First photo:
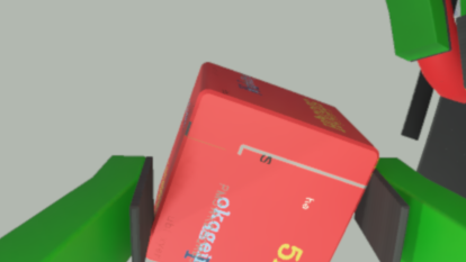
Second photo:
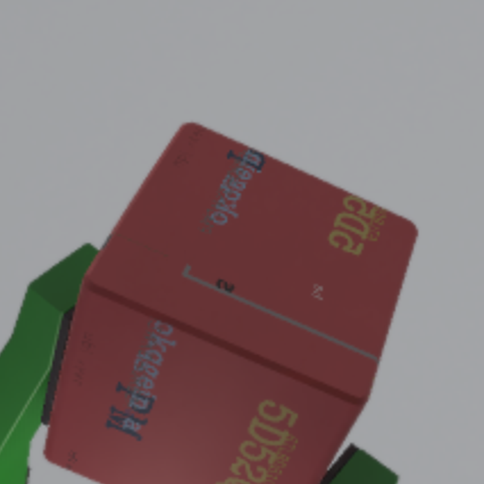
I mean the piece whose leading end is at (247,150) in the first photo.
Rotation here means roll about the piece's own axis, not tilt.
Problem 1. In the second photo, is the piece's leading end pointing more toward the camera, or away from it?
toward
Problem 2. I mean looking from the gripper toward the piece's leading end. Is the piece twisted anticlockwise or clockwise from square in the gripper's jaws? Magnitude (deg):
19 degrees clockwise
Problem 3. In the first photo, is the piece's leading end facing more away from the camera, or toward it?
away
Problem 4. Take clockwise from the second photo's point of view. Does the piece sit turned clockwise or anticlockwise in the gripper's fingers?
anticlockwise
